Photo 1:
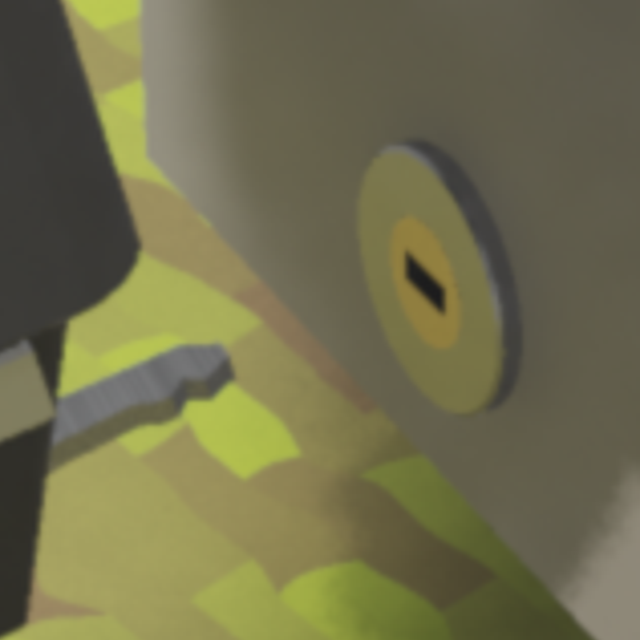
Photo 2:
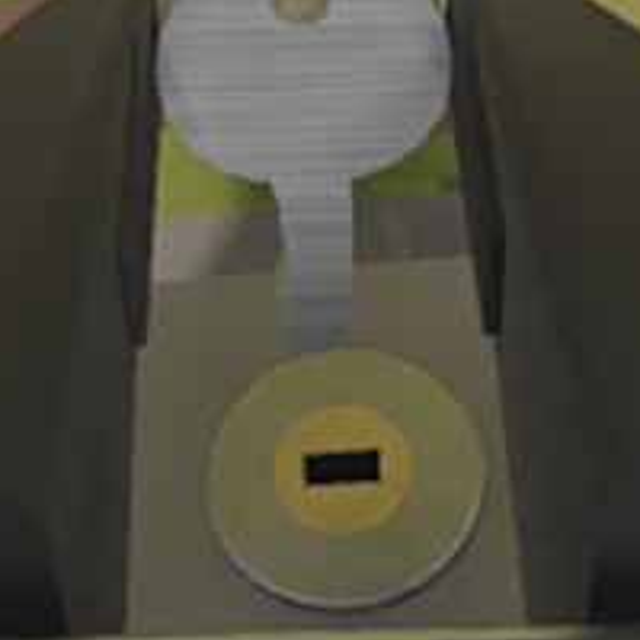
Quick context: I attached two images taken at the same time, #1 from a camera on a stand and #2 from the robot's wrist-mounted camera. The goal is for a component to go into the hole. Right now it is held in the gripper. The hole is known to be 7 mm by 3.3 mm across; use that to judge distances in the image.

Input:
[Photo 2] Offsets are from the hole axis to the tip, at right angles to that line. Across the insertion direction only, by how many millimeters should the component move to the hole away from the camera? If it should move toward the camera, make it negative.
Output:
-1.5 mm
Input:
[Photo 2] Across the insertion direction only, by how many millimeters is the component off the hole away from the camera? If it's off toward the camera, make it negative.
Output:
+1.5 mm
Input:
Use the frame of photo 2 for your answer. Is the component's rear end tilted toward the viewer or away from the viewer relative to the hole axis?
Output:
away
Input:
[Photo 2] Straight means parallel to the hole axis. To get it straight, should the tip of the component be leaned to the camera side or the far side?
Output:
Lean it 12° to the far side.
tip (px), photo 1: x=228, y=360
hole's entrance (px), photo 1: x=425, y=283
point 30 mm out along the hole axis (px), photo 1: x=122, y=380
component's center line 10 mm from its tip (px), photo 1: x=124, y=406
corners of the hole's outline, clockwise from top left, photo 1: x=405, y=248, x=445, y=287, x=444, y=318, x=405, y=279
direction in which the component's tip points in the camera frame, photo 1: [0.90, -0.40, 0.16]
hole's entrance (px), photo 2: x=341, y=467
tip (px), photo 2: x=314, y=341
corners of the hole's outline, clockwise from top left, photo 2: x=302, y=453, x=380, y=448, x=382, y=482, x=303, y=487
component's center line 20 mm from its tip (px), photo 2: x=306, y=155
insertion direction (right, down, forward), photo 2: [0.17, 0.61, 0.77]
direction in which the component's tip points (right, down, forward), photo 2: [0.06, 0.78, 0.62]
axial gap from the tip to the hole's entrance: 19.8 mm
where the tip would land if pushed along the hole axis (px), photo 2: x=341, y=452
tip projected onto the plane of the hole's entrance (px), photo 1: x=424, y=297
